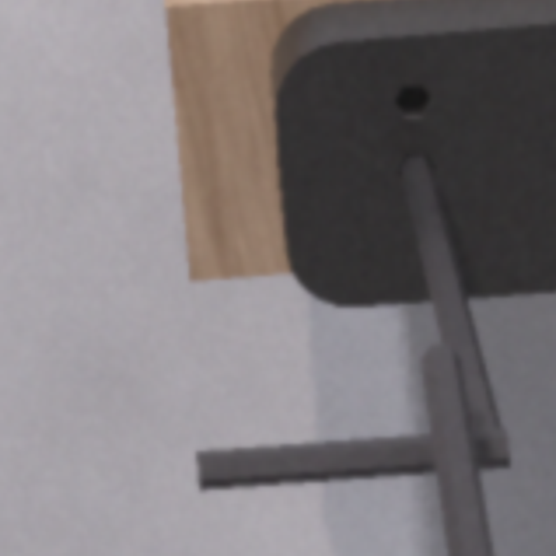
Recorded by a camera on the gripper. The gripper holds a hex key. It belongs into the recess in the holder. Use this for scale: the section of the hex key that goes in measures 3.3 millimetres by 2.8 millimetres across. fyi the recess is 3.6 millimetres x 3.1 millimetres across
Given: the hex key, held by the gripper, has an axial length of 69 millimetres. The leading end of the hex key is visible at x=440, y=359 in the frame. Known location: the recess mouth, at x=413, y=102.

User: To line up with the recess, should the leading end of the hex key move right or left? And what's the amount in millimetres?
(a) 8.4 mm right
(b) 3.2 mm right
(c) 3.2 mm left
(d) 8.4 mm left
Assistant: b

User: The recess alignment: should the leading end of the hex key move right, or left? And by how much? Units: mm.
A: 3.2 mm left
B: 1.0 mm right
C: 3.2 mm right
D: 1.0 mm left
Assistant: C
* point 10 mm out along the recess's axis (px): x=422, y=135
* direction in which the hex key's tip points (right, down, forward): [0.06, -0.40, 0.91]

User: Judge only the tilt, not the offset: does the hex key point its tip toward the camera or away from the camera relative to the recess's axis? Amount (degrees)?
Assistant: toward, 1°
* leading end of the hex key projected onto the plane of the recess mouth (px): x=381, y=103

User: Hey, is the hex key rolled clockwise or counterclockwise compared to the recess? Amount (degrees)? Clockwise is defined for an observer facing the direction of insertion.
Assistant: Hard to tell from this view: probably between 25° clockwise and 3° counterclockwise. A closer look or another angle would help.
